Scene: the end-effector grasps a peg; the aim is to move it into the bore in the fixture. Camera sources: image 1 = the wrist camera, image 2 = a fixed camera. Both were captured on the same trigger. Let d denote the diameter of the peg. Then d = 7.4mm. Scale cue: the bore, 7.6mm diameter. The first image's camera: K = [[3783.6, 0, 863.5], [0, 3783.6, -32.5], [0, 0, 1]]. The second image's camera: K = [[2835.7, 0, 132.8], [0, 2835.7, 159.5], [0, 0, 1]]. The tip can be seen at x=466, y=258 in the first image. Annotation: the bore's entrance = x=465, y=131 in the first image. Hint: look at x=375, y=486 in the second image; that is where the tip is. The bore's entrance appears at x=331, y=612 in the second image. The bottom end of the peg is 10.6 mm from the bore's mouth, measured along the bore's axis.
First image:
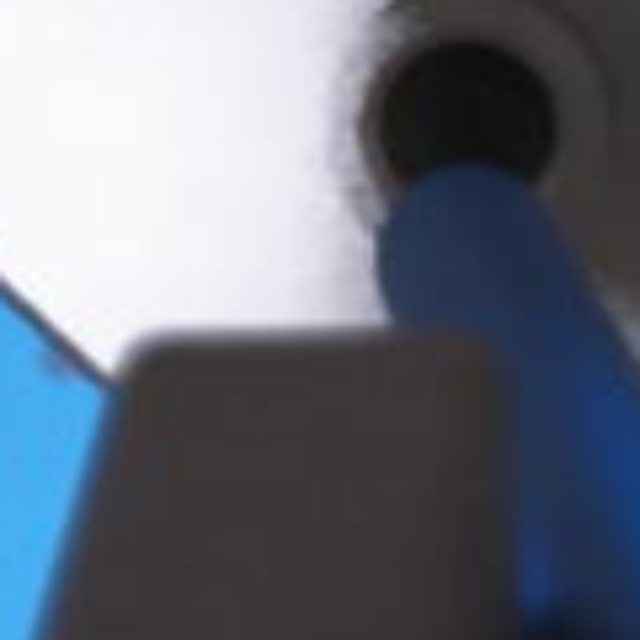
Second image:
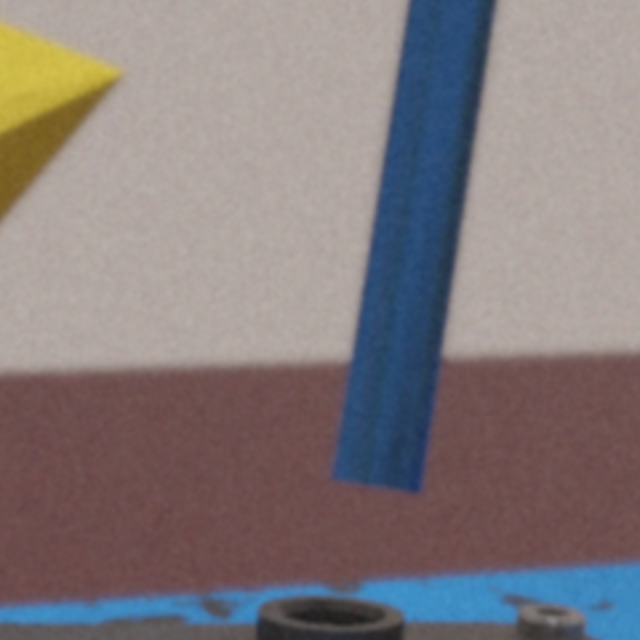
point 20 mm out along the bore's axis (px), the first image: x=398, y=239
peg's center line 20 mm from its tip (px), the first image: x=529, y=388
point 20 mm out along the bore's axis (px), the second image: x=341, y=369
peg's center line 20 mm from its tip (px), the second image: x=414, y=243
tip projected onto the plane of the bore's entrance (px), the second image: x=370, y=615
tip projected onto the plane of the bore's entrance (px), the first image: x=497, y=200
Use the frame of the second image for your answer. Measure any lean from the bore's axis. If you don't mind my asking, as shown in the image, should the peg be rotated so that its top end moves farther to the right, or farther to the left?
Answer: Its top end should move 7° farther to the left.
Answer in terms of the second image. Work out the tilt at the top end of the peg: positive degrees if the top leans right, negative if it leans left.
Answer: +7°
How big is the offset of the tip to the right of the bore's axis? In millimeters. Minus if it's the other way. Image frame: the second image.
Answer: 3.2
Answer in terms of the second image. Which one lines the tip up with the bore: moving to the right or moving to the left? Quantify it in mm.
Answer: 3.2 mm left
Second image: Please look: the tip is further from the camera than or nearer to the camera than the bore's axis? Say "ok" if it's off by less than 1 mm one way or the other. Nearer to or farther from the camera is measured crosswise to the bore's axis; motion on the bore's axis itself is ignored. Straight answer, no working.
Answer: ok
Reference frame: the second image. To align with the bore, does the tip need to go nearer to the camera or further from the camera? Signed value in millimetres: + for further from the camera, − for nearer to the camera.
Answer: 0.4
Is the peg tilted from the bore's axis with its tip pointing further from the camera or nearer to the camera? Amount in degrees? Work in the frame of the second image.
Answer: 11° nearer
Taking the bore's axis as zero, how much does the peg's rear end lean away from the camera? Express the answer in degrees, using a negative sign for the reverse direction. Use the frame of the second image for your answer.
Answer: 11
